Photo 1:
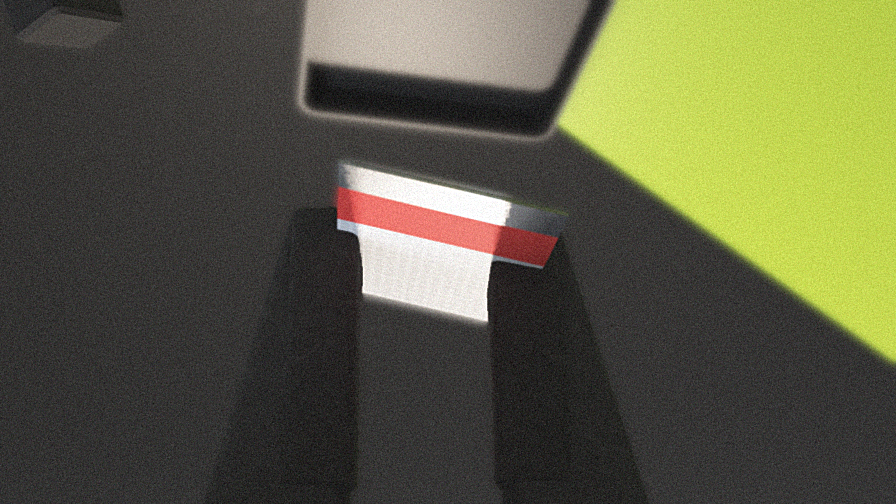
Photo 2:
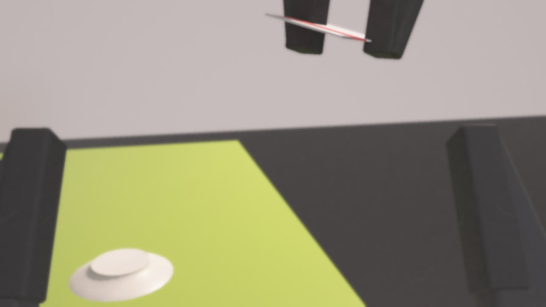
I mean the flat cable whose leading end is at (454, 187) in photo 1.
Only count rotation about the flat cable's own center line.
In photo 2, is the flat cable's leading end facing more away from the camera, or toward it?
toward

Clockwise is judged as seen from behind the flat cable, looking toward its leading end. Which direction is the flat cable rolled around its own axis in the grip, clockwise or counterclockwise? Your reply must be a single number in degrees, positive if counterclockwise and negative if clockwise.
12

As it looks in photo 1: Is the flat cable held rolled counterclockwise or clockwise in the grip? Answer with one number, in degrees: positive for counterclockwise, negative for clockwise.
-12
